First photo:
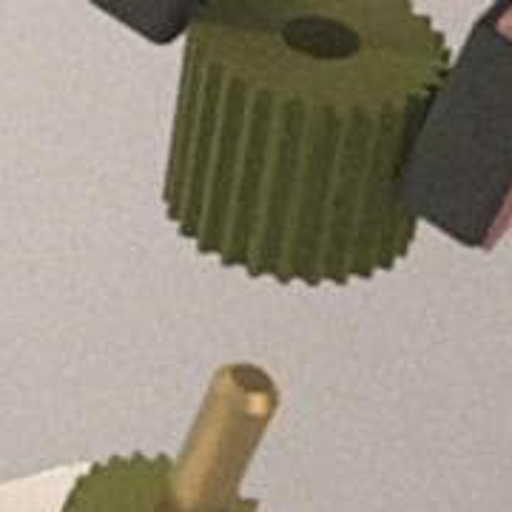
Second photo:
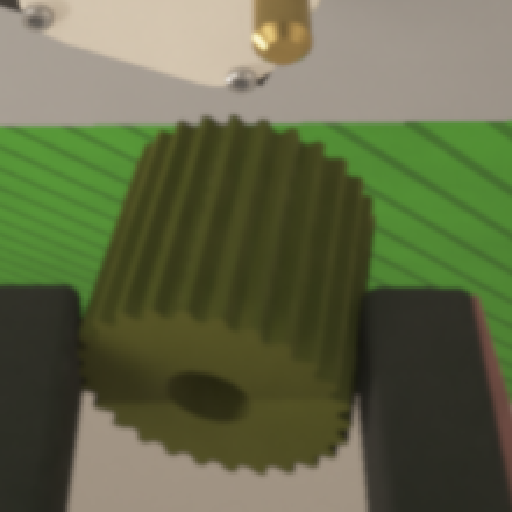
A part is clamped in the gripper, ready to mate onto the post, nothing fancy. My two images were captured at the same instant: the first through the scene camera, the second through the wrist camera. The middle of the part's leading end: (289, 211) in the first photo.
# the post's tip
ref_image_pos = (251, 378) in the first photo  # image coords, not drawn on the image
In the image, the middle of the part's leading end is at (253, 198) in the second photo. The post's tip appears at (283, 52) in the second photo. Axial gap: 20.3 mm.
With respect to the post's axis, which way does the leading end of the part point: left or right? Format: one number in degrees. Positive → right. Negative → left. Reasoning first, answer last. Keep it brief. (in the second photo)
Leading end at (253, 198)
10 mm back along its center line: (232, 289)
If it were straight, that would be at (254, 290)
The difference has a component of 21.5 px left
At about 10.27 px/mm, that's 21.5 / 10.27 = 2.1 mm
Its tail end leans asin(2.1 / 10) = 12° that way, so its leading end points right
So: 12
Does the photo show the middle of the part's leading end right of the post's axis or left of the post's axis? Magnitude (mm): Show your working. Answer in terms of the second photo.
Leading end at (253, 198), post at (283, 52)
Gap along the axis ≈ 20.3 mm
Pushed straight on, it lands at (252, 50)
Its miss has a component of 30.5 px left
Scale that way ≈ 8.11 px/mm
Offset = 30.5 / 8.11 = 3.8 mm
So: 3.8 mm left
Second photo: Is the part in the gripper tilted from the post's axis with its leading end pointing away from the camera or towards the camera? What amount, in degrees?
1° towards
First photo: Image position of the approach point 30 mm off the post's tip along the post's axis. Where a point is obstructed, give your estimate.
(353, 159)
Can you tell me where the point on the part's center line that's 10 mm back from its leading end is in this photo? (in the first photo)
(304, 126)
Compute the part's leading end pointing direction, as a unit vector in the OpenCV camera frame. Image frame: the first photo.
[-0.16, 0.70, 0.69]
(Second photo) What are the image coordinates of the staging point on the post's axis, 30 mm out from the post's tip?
(293, 289)
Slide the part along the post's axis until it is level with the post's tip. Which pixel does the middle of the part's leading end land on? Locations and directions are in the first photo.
(222, 357)
